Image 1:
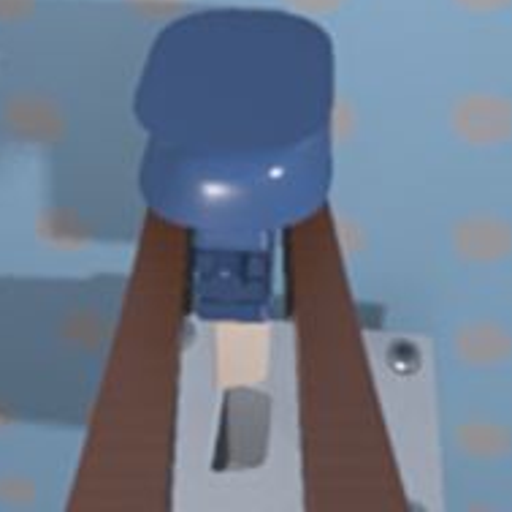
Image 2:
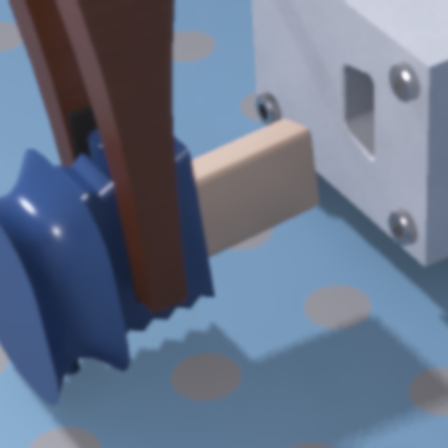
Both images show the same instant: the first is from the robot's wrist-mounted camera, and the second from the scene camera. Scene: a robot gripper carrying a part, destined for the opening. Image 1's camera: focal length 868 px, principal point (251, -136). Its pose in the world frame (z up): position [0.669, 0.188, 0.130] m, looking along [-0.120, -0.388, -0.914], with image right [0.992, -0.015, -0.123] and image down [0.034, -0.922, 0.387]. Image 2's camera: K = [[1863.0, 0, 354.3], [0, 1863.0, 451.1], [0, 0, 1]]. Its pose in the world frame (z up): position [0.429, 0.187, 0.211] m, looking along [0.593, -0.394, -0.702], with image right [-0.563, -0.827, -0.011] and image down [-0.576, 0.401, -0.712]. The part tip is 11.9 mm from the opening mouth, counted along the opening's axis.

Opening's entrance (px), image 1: (243, 424)
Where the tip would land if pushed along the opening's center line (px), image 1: (245, 396)
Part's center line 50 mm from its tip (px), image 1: (239, 109)
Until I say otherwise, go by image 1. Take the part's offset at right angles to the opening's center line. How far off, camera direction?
5 mm too far from the camera.
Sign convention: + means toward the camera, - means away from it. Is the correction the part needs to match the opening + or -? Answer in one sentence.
The correction is +.
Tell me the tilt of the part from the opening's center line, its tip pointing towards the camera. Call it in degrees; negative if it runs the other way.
3
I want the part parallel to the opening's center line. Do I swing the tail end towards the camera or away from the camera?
Towards
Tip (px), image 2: (301, 157)
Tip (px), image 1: (243, 350)
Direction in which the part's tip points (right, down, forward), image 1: [0.01, 0.94, 0.34]
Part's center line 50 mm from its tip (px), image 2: (43, 277)
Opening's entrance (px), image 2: (358, 108)
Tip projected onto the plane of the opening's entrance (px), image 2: (359, 134)
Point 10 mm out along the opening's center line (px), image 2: (309, 127)
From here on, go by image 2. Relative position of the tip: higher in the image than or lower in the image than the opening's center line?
Lower
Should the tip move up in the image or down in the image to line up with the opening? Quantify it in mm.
Up, 4 mm
